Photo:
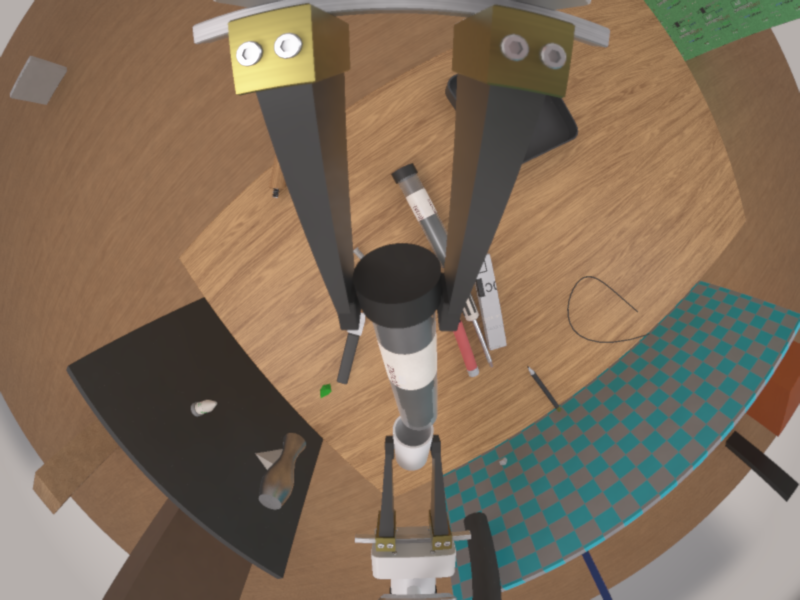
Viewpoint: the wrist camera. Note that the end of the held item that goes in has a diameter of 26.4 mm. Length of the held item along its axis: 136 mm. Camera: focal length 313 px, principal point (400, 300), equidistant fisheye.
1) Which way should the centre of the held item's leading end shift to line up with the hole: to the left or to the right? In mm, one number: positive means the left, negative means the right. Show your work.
Tip at (419, 413), hole at (413, 429)
Gap along the axis ≈ 20.8 mm
Pushed straight in, it lands at (418, 424)
Its miss has a component of 4.4 px to the right
Scale that way ≈ 1.32 px/mm
Offset = 4.4 / 1.32 = 3.3 mm
So: 3.3
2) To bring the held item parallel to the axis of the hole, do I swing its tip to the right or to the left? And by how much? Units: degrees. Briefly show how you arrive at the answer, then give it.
Tip at (419, 413)
50 mm back along its center line: (414, 382)
If it were straight, that would be at (422, 378)
The difference has a component of 7.7 px to the left
At about 1.75 px/mm, that's 7.7 / 1.75 = 4.4 mm
Its rear end leans asin(4.4 / 50) = 5° that way, so its tip points to the right
So: left, 5°
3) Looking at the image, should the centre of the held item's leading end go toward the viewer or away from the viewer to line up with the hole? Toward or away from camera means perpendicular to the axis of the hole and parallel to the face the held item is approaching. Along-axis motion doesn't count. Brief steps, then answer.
Tip at (419, 413), hole at (413, 429)
Gap along the axis ≈ 20.8 mm
Pushed straight in, it lands at (418, 424)
Its miss has a component of 5.7 px away from the viewer
Scale that way ≈ 1.19 px/mm
Offset = 5.7 / 1.19 = 4.8 mm
So: toward
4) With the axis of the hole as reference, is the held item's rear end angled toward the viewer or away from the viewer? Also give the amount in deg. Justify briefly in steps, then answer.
If it were straight, the held item would be seen about 24° from end-on
It's seen about 21° from end-on
Its rear end leans 24 - 21 = 3° toward the viewer, so its tip points away from the viewer
So: toward, 3°
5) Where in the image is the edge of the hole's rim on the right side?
(431, 430)
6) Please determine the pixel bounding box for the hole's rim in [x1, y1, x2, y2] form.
[395, 413, 431, 446]
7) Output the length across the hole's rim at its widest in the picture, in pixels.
36 px
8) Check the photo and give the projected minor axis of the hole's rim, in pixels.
33 px
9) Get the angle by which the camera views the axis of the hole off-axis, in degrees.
21°
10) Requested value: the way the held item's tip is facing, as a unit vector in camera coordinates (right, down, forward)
[0.11, 0.66, 0.74]
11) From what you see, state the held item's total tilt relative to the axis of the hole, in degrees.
6°
